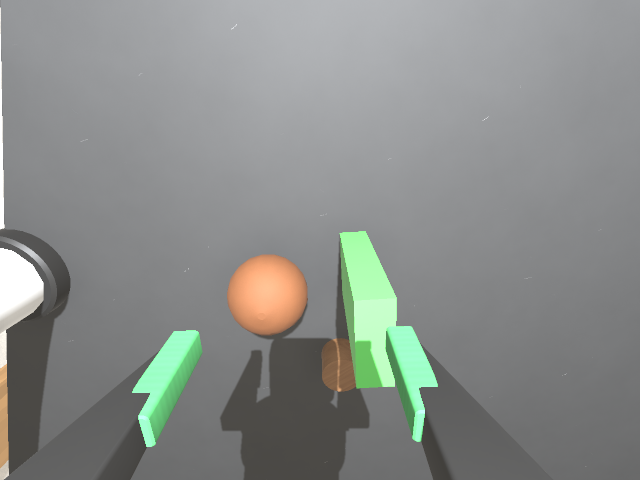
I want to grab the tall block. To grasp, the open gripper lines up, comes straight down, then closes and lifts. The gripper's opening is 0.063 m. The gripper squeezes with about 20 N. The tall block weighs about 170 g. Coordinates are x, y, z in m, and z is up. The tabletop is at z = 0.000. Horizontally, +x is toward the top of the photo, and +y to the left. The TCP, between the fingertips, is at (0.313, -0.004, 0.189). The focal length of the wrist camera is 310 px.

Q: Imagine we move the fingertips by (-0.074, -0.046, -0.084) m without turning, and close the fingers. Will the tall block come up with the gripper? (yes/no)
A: yes

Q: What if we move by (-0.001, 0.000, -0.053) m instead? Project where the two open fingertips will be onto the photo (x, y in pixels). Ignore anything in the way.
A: (238, 276) and (364, 273)

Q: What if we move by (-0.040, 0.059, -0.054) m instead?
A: (138, 340) and (252, 338)

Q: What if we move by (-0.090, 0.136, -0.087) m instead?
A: (67, 369) and (157, 367)
